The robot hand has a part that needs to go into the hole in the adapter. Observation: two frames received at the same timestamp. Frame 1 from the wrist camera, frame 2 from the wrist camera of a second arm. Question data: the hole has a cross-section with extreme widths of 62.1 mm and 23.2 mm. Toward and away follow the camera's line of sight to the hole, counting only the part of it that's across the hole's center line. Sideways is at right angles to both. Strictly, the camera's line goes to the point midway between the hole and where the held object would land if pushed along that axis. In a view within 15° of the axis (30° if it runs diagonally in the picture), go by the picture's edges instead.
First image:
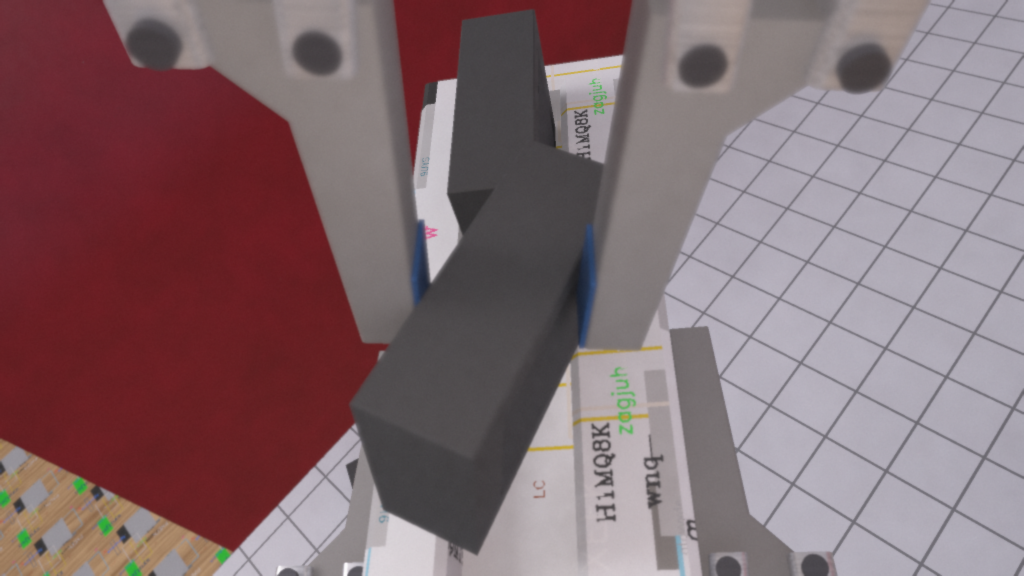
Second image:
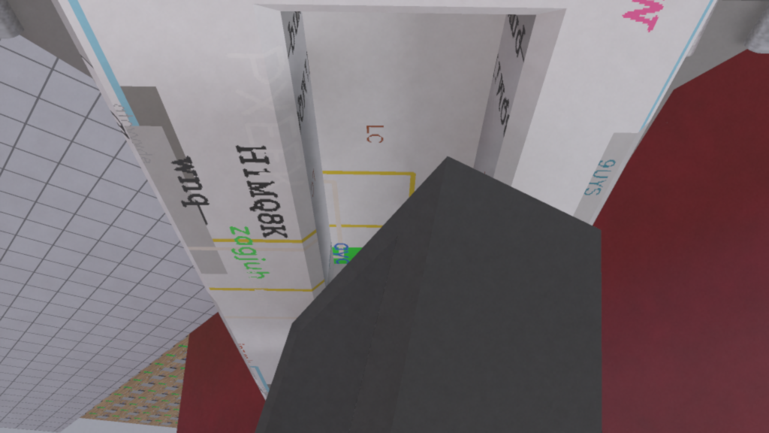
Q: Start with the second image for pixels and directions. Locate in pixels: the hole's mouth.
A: x=398, y=227
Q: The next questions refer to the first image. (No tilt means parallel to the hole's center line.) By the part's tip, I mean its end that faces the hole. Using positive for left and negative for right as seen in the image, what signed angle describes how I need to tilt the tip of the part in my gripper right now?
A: -12°
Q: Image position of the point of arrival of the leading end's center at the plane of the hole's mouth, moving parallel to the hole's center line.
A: x=506, y=409
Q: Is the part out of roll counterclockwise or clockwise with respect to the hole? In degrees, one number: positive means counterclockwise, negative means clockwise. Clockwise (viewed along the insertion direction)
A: -24
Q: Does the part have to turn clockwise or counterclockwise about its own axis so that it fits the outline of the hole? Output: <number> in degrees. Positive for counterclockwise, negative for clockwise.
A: +24
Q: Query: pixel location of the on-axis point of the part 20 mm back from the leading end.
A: x=503, y=339
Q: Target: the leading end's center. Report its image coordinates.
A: x=501, y=397
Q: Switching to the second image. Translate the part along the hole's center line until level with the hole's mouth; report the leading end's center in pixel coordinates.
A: x=403, y=255
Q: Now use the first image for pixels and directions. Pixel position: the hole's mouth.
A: x=511, y=443
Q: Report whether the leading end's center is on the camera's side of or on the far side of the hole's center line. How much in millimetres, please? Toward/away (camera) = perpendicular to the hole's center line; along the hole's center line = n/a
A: 7 mm to the far side
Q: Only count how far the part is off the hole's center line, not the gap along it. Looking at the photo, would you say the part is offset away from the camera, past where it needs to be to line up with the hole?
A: Yes
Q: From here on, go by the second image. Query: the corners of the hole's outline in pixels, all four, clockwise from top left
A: x=277, y=23, x=539, y=27, x=457, y=326, x=329, y=324
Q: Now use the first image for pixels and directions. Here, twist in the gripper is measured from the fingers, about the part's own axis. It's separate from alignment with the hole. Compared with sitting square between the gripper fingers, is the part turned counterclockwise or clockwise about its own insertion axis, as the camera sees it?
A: Clockwise
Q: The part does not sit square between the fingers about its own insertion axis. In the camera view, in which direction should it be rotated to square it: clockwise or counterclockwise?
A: Counterclockwise
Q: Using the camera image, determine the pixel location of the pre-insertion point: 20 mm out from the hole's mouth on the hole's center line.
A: x=489, y=396
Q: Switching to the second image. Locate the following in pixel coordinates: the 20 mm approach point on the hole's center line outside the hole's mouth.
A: x=399, y=372
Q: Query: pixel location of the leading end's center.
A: x=403, y=287
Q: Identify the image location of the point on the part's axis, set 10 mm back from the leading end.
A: x=388, y=355
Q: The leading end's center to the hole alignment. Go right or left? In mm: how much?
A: 1 mm left
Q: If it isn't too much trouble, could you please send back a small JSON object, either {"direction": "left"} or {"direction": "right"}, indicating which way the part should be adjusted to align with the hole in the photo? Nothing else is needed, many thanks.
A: {"direction": "left"}
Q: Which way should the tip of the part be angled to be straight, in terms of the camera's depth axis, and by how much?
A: Away from the camera, 2°
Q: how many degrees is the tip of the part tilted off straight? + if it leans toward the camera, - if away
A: +2°
